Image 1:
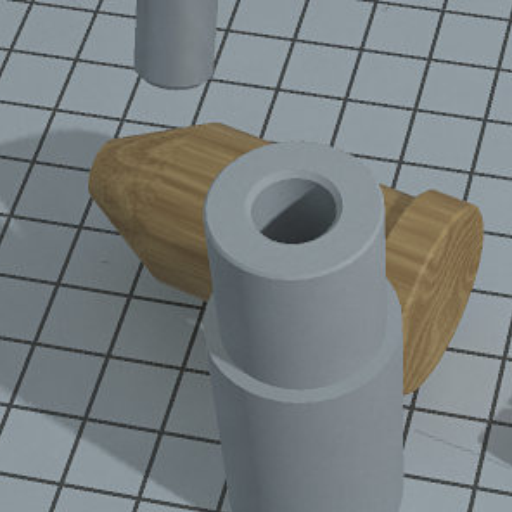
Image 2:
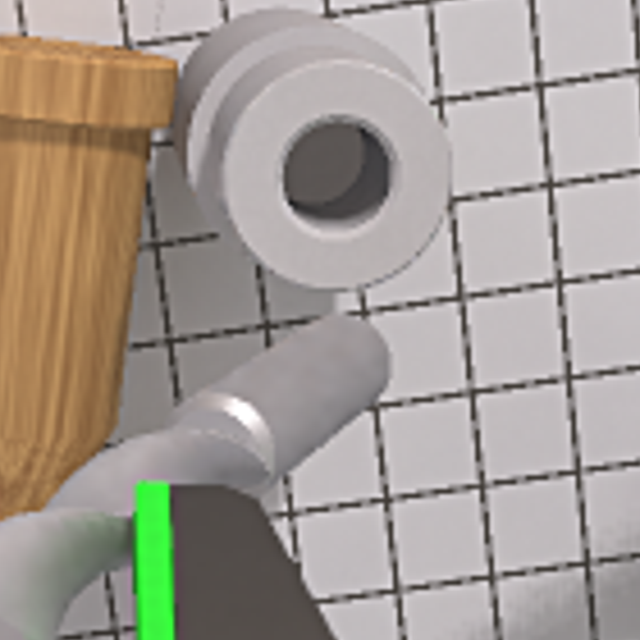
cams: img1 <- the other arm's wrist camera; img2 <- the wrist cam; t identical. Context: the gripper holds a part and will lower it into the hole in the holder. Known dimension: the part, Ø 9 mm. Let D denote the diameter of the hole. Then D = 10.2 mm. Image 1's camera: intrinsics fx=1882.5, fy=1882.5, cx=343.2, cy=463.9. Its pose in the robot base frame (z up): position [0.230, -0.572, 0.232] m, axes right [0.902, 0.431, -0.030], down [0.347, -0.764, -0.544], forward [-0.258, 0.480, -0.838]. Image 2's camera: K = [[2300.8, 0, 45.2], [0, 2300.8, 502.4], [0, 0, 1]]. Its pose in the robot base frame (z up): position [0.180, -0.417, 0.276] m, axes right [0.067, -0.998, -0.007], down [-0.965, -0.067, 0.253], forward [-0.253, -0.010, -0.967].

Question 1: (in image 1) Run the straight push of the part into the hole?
Not yet. Swing the part's tail end 10° to the left and 19° toward the viewer, pivoting on its leading end. Move the part 12.1 mm to the right and 7.5 mm toward the viewer. Then push it straight in.
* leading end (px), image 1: (173, 75)
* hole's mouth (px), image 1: (293, 206)
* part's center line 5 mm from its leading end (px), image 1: (175, 34)
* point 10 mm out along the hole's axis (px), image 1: (288, 148)
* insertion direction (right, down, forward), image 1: [0.03, 0.54, 0.84]
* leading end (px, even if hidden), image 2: (343, 362)
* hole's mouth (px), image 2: (337, 178)
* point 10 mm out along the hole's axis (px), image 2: (350, 191)
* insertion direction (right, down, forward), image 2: [0.01, -0.25, 0.97]
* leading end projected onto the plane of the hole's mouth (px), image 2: (323, 329)
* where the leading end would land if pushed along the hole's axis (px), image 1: (187, 170)

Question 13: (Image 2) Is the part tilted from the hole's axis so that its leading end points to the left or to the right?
right

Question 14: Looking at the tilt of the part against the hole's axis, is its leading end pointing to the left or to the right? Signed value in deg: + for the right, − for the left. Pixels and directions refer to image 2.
21
